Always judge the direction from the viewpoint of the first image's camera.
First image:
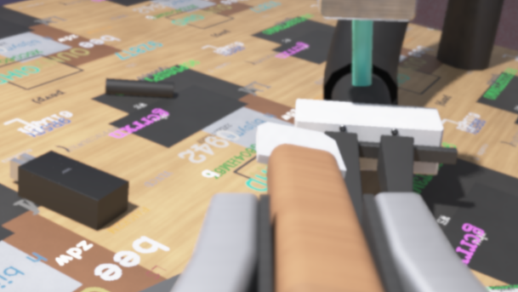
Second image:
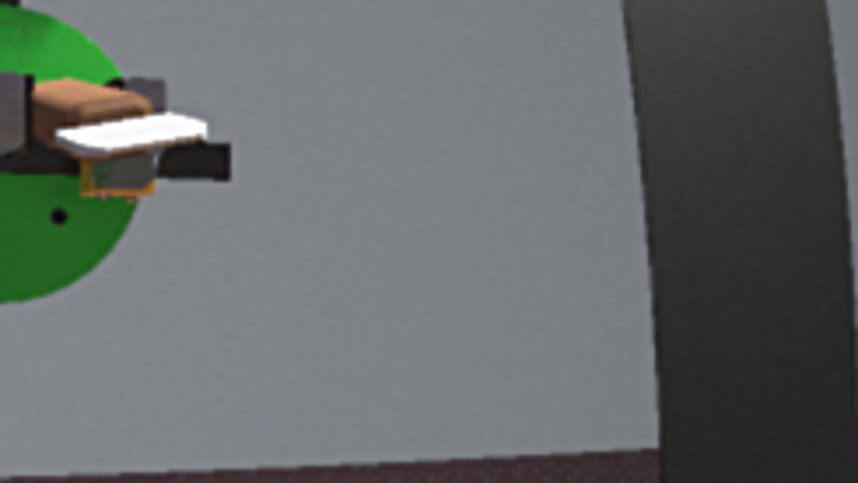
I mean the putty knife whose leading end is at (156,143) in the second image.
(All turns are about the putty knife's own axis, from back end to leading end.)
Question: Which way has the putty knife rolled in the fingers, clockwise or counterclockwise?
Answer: clockwise

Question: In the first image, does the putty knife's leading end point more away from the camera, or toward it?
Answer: away
